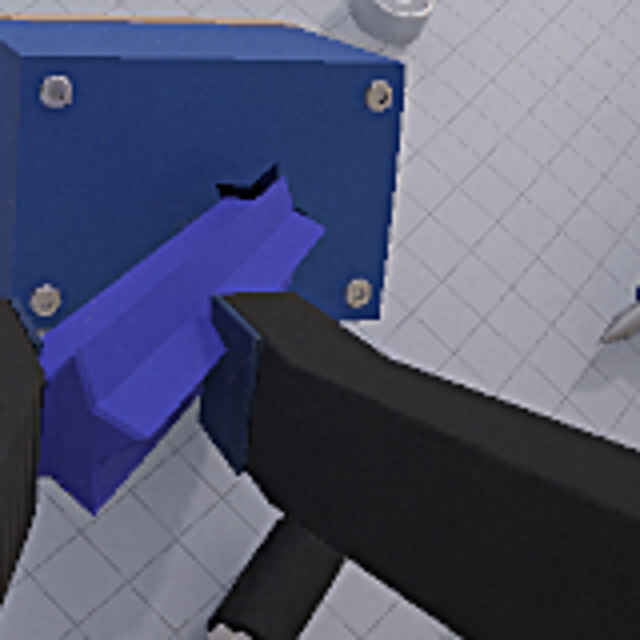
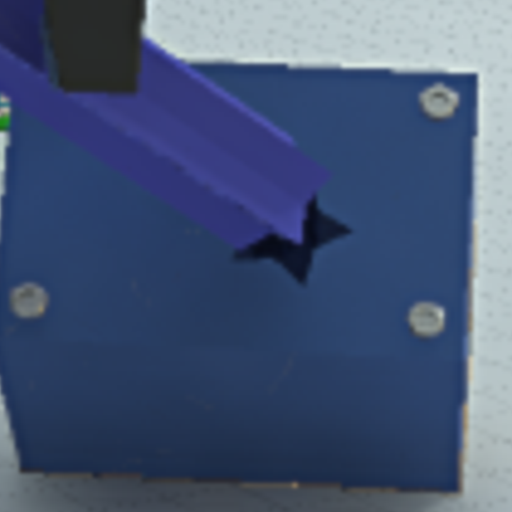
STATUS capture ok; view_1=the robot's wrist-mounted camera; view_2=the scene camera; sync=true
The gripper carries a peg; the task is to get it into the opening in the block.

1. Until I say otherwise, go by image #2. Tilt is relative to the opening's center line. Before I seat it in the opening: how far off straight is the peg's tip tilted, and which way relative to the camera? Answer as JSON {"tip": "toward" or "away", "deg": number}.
{"tip": "toward", "deg": 6}

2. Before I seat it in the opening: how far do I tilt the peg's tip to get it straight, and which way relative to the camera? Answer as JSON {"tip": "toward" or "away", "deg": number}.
{"tip": "away", "deg": 6}

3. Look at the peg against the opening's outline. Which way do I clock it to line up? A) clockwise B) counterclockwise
A

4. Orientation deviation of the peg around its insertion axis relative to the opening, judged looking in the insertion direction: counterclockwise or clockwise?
counterclockwise

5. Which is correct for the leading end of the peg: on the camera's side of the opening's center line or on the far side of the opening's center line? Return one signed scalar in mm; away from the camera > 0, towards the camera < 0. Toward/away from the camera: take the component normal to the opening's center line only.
0.2

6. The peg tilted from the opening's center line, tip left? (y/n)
No
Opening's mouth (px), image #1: x=255, y=216
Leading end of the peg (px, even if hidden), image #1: x=271, y=229
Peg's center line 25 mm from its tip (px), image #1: x=231, y=269
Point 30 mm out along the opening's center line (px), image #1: x=326, y=271
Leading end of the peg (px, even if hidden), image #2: x=282, y=199
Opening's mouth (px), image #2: x=287, y=227
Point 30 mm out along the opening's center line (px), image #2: x=279, y=129
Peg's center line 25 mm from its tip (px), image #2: x=171, y=125
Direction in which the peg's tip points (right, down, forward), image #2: [0.57, 0.33, 0.75]
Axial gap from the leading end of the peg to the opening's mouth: 8.5 mm
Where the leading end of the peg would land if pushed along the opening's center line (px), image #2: x=284, y=226
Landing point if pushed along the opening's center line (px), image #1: x=253, y=215
